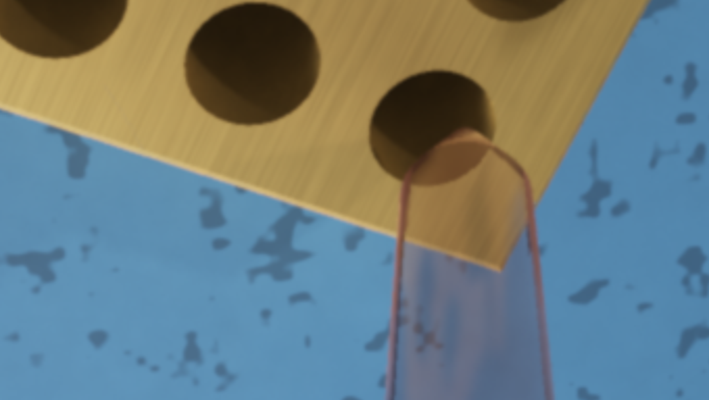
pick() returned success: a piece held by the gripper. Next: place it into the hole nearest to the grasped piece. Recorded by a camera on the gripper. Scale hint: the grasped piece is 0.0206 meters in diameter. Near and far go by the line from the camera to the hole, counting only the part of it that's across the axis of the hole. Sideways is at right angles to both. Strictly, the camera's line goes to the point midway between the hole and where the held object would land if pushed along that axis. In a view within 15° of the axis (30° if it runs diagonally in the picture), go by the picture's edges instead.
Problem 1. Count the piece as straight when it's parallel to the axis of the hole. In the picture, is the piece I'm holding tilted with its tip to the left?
No
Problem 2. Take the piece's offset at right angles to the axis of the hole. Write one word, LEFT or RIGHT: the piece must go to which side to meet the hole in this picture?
LEFT
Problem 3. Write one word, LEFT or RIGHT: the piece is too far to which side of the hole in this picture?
RIGHT
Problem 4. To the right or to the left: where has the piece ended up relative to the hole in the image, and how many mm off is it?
To the right, 4.2 mm
